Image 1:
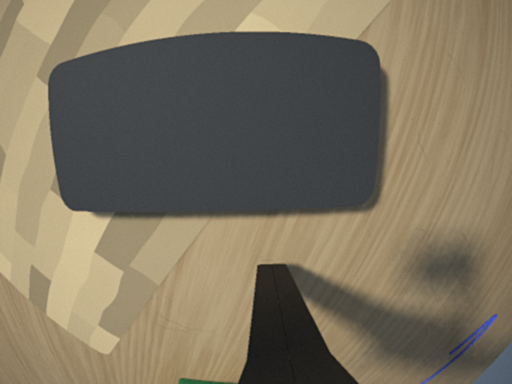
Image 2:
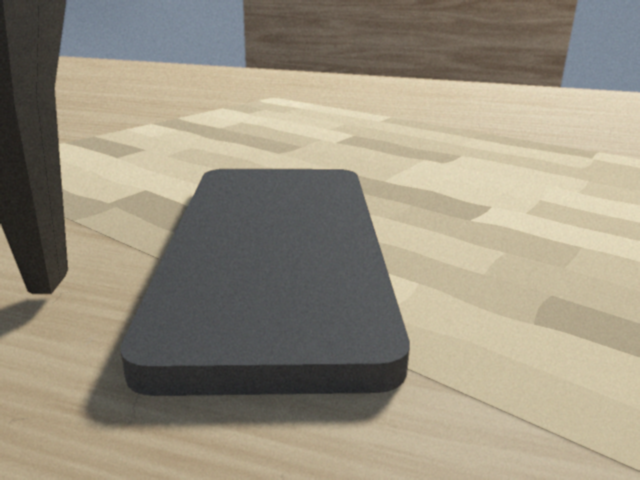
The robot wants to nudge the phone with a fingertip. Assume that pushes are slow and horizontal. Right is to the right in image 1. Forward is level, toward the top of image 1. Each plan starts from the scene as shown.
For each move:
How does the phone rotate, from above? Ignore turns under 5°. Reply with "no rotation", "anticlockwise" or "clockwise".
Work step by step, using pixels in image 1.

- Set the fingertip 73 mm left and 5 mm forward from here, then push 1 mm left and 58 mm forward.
Center of mass: (199, 123)
Path: (121, 256) to (98, 136)
Looking along the push, its line passes 45 mm left of the center of mass.
Pushing on the left turns it clockwise.
Answer: clockwise

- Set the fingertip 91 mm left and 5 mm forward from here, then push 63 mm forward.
Center of mass: (199, 123)
Path: (91, 253) to (66, 127)
Looking along the push, its line passes 63 mm left of the center of mass.
Pushing on the left turns it clockwise.
Answer: clockwise

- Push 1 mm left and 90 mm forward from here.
Center of mass: (199, 123)
Path: (271, 268) to (271, 54)
Looking along the push, its line passes 28 mm right of the center of mass.
Pushing on the right turns it counterclockwise.
Answer: anticlockwise

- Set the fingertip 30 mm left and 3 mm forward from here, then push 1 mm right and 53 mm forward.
Center of mass: (199, 123)
Path: (204, 262) to (197, 144)
Looking along the push, its line passes 1 mm left of the center of mass.
That leaves almost no lever to turn it.
Answer: no rotation

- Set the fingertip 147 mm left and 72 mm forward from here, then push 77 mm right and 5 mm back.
Center of mass: (199, 123)
Path: (1, 135) to (103, 124)
The line of the push goes through the center of mass.
That leaves almost no lever to turn it.
Answer: no rotation

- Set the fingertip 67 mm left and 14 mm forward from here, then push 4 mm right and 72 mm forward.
Center of mass: (199, 123)
Path: (126, 240) to (117, 77)
Looking along the push, its line passes 36 mm left of the center of mass.
Pushing on the left turns it clockwise.
Answer: clockwise
